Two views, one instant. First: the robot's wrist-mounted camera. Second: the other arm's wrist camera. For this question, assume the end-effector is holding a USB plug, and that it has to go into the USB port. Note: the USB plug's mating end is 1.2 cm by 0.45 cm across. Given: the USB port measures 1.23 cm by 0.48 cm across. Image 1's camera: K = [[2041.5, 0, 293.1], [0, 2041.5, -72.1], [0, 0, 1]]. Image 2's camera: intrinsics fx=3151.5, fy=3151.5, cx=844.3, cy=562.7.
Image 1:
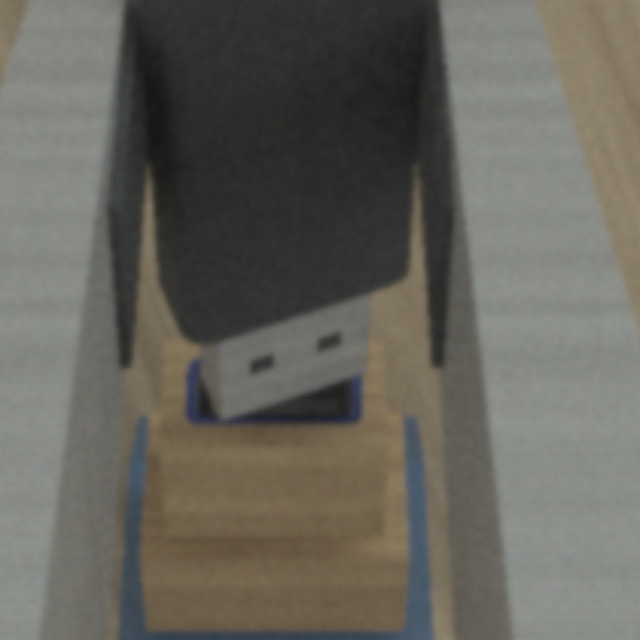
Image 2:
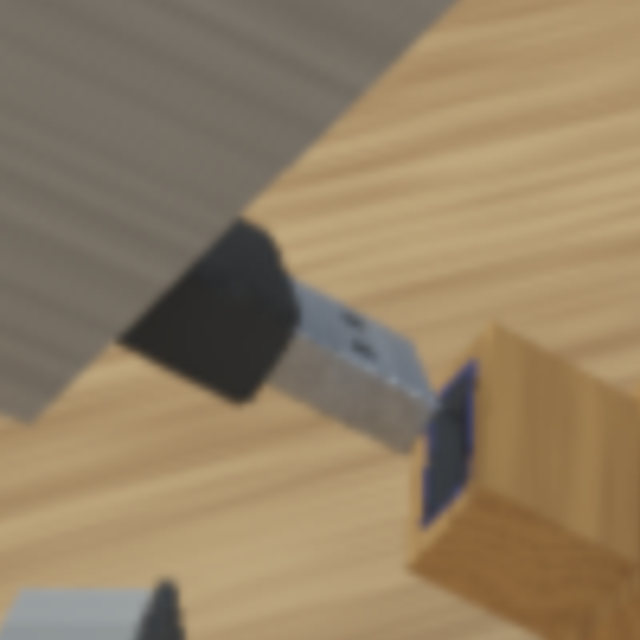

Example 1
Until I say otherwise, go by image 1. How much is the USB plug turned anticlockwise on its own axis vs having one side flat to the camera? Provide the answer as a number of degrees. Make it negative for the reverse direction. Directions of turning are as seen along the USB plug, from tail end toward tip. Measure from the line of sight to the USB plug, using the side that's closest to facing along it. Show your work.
Across its tip, its midline runs from (210, 398) to (357, 349)
Square to the camera, that would run from (205, 374) to (363, 373)
So it's rolled about 21° anticlockwise
Answer: +21
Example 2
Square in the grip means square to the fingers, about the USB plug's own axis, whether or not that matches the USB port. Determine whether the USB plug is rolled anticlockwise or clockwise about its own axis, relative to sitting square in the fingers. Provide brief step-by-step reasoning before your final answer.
Across its tip, its midline runs from (210, 398) to (357, 349)
Square in the fingers, that would run from (205, 374) to (363, 374)
So it's rolled about 22° anticlockwise
Answer: anticlockwise
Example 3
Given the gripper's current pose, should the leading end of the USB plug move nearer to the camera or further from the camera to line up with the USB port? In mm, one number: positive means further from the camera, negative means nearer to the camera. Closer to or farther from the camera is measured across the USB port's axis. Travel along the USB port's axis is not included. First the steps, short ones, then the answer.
Image 1: tip at (284, 374), USB port at (274, 391)
Image 2: tip at (410, 398), USB port at (449, 443)
Let g be the gap along the axis, d the offset away from image 1's camera, and s the offset to the right in image 1
s ≈ 0.8 mm
In image 1 it looks 1.2 mm out along the axis: 0.56 g + 0.83 d = 1.2
In image 2 it looks 3.8 mm out along the axis: 0.94 g + 0.21 d + 0.28 s = 3.8
Solving: g = 4.1 mm, d = -1.3 mm
Answer: +1.3
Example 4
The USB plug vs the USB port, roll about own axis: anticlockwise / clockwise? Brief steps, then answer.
Across its tip, its midline runs from (210, 398) to (357, 349)
Matched to the USB port, that would run from (205, 374) to (363, 374)
So it's rolled about 22° anticlockwise
Answer: anticlockwise
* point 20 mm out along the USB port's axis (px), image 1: (272, 228)
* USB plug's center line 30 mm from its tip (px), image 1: (283, 108)
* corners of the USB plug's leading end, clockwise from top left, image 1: (200, 375), (346, 327), (369, 372), (220, 422)
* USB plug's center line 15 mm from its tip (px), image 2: (222, 300)
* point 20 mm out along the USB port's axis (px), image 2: (200, 314)
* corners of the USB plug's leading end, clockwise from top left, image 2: (413, 339), (442, 406), (407, 459), (380, 391)
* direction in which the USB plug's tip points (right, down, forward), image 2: [0.78, 0.42, 0.47]
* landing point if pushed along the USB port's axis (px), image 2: (459, 424)
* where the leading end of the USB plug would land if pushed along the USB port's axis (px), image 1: (284, 405)
